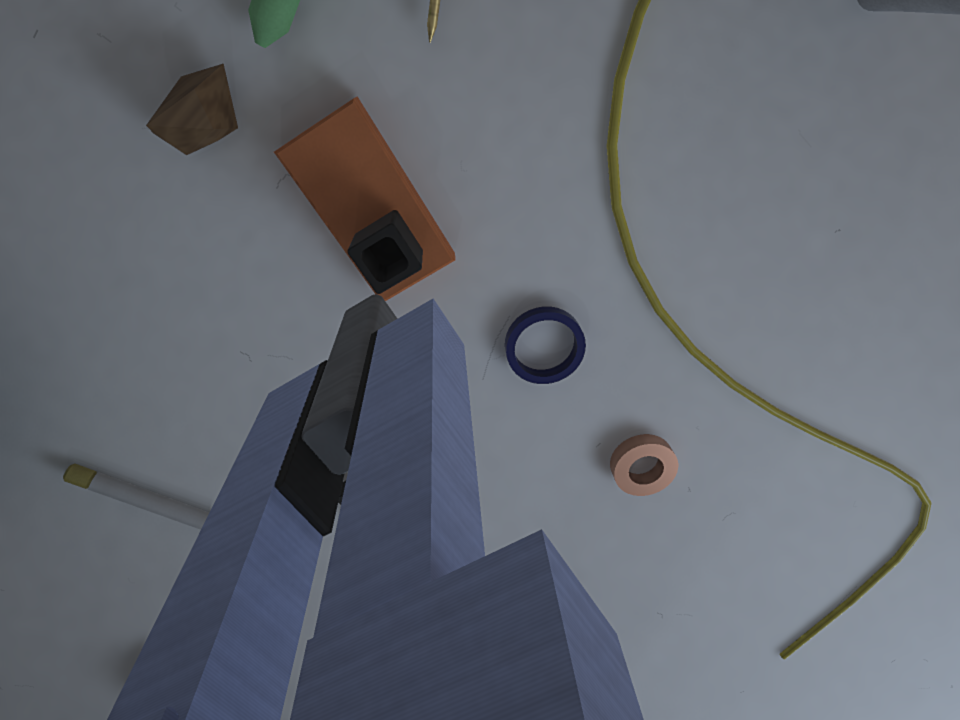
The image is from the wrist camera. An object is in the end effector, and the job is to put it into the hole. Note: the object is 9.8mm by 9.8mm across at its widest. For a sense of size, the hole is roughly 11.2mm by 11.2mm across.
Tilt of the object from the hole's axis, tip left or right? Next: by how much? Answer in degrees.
0 degrees
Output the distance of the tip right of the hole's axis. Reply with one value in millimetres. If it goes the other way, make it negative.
+1
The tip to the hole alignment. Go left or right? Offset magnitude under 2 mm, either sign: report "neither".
neither
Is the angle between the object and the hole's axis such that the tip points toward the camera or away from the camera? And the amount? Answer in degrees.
0 degrees
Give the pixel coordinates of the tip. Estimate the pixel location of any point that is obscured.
[372, 319]
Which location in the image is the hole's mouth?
[384, 260]
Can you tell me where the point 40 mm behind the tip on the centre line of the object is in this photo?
[349, 416]
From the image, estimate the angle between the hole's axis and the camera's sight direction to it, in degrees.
18 degrees
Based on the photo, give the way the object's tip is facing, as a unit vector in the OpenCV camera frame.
[-0.06, -0.45, 0.89]
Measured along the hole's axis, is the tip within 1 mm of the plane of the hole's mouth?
no
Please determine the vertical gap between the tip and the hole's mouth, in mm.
44 mm
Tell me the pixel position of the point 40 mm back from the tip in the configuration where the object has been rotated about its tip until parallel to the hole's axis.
[349, 417]
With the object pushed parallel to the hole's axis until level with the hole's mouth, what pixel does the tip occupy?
[386, 259]
